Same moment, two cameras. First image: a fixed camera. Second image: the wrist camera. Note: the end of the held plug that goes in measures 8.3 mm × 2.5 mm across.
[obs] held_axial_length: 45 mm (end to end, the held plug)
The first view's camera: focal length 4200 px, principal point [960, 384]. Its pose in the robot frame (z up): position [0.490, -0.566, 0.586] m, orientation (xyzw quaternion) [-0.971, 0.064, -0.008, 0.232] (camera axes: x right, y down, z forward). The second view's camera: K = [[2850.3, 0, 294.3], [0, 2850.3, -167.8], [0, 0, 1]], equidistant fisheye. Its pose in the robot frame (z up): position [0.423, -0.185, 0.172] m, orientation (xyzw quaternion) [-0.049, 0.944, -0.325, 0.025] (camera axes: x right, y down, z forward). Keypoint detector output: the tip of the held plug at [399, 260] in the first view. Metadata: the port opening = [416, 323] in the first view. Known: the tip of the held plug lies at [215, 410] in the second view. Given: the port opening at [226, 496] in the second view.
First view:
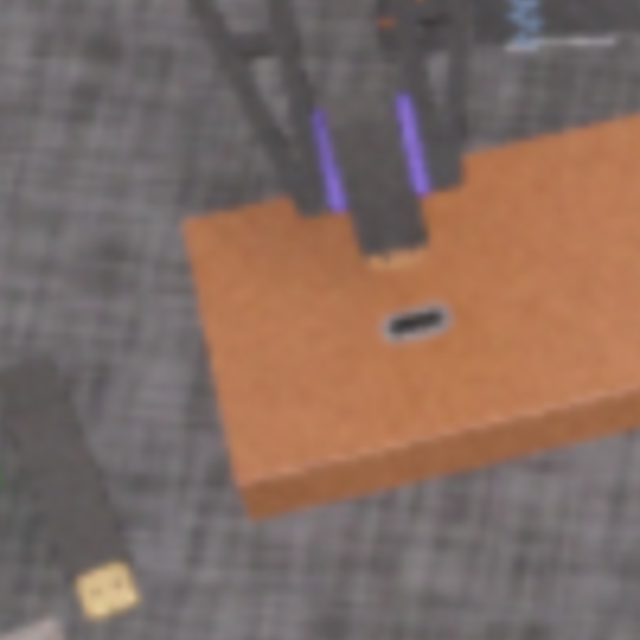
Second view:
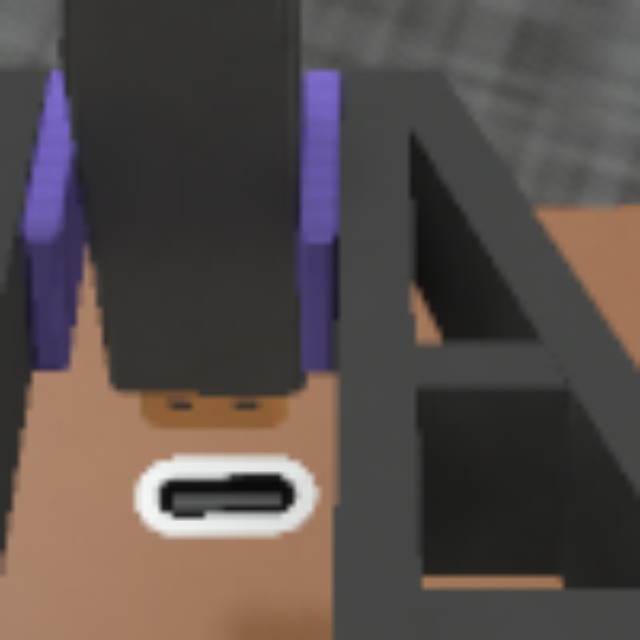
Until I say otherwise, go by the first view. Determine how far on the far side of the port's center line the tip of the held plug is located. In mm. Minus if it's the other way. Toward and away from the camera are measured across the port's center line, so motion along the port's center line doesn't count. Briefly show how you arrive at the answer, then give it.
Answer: The first view: leading end at [399, 260], port at [416, 323]
The second view: leading end at [215, 410], port at [226, 496]
Let g be the gap along the axis, d the offset away from the first view's camera, and s the offset to the right in the first view
s ≈ 0.1 mm
In the first view it looks 9.8 mm out along the axis: 0.48 g + 0.88 d = 9.8
In the second view it looks 4.8 mm out along the axis: 0.42 g - 0.91 d + 0.03 s = 4.8
Solving: g = 16.3 mm, d = 2.2 mm
=> 2.2

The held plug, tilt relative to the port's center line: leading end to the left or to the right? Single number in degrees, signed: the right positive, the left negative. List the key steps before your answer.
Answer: Leading end at [399, 260]
30 mm back along its center line: [371, 161]
If it were straight, that would be at [371, 161]
The difference has a component of 0.0 px to the right
At about 6.96 px/mm, that's 0.0 / 6.96 = 0.0 mm
Its upper end leans asin(0.0 / 30) = 0° that way
=> 0

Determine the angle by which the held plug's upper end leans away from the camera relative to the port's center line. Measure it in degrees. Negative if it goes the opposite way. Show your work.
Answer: Leading end at [399, 260]
30 mm back along its center line: [371, 161]
If it were straight, that would be at [371, 161]
The difference has a component of 0.0 px nearer to the camera
At about 5.95 px/mm, that's 0.0 / 5.95 = 0.0 mm
Its upper end leans asin(0.0 / 30) = 0° that way
=> 0
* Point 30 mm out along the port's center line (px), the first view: [389, 228]
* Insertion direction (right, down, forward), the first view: [0.01, 0.45, 0.89]
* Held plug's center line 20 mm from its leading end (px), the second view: [198, 230]
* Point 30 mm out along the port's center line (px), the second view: [204, 254]
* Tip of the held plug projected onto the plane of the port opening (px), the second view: [225, 529]
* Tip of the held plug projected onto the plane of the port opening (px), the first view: [413, 310]
